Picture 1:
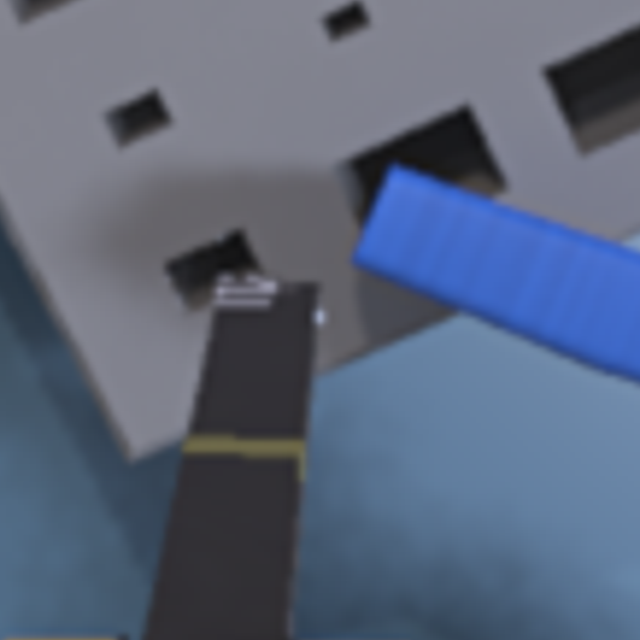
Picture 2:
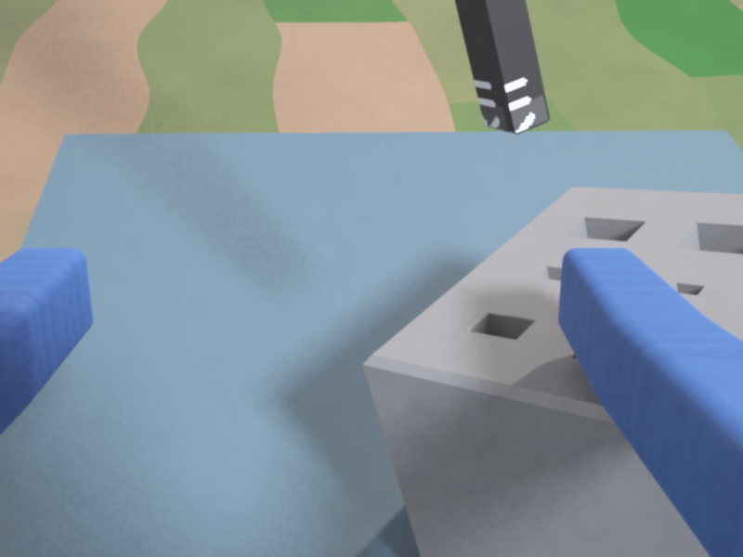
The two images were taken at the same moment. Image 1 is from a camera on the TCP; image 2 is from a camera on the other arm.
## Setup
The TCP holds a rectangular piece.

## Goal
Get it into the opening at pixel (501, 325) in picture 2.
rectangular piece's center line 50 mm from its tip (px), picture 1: (234, 537)
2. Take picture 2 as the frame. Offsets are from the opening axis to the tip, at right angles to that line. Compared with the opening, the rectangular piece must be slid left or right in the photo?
Left
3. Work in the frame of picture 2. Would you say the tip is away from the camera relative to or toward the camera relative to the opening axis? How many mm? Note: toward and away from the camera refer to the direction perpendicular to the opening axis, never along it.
toward, 2.4 mm
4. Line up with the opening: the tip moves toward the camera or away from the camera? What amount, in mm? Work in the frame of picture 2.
away, 2.4 mm
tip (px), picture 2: (517, 125)
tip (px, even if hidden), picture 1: (269, 308)
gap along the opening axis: 31.4 mm
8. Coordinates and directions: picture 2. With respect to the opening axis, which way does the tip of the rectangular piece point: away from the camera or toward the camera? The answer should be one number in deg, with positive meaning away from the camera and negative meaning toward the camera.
-1
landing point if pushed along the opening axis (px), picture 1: (273, 214)
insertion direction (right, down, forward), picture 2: [0.25, 0.88, 0.41]
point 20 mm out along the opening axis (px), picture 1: (207, 333)
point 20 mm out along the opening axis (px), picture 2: (475, 207)
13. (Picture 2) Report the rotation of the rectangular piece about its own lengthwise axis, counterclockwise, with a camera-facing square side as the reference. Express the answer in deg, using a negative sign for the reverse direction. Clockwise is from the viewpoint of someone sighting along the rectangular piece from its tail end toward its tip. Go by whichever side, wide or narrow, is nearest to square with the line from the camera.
+28
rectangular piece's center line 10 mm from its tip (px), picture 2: (501, 53)
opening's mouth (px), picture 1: (214, 271)
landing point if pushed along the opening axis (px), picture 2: (554, 323)
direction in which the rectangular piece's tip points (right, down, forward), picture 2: [0.27, 0.88, 0.39]
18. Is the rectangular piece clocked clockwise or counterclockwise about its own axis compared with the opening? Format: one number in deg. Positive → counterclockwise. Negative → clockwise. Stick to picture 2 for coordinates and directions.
-27
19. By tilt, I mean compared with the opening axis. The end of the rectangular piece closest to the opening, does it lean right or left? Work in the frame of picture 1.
It leans right.
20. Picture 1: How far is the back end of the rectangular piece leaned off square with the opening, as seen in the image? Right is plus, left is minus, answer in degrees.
-2°
